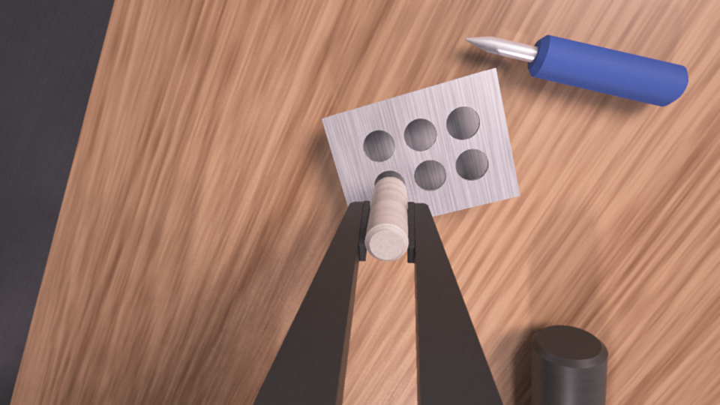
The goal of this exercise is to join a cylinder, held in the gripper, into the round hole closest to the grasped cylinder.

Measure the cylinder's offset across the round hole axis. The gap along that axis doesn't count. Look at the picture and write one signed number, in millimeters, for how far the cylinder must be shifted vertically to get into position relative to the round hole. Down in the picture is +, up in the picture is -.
+0.7 mm
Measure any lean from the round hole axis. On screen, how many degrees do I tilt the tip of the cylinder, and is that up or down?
8°, down
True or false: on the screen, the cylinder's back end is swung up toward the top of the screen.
False
